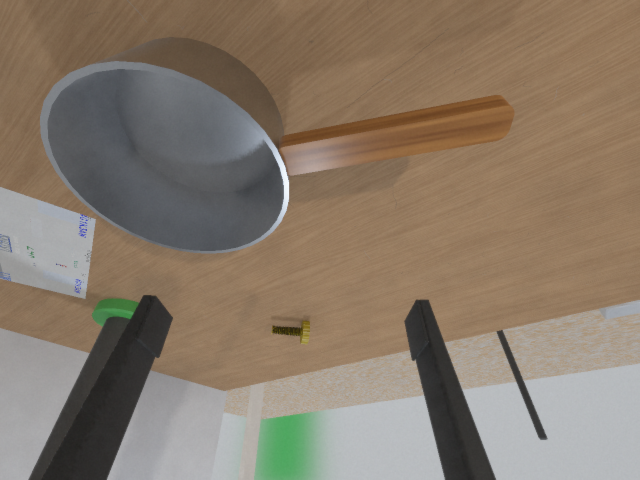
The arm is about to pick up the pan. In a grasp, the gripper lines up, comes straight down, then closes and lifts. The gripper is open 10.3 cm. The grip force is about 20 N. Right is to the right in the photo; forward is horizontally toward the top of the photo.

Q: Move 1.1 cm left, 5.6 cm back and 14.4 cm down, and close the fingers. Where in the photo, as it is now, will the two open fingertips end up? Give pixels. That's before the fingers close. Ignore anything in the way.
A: (233, 188) and (350, 191)

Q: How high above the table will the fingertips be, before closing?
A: 2.6 cm

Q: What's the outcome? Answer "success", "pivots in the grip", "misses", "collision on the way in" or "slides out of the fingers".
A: pivots in the grip

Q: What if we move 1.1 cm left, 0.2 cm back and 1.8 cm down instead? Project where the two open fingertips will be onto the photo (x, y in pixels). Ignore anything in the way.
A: (155, 274) and (377, 278)

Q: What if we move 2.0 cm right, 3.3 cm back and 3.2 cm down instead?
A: (242, 284) and (420, 287)

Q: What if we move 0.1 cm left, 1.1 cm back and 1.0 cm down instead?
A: (179, 298) and (397, 301)

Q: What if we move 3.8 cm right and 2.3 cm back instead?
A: (265, 330) and (477, 333)

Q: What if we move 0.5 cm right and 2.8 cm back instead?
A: (197, 333) and (406, 336)

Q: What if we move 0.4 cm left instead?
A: (155, 307) and (399, 310)

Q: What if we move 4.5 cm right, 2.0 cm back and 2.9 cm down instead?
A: (282, 275) and (473, 278)

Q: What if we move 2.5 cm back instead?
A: (186, 332) and (397, 334)
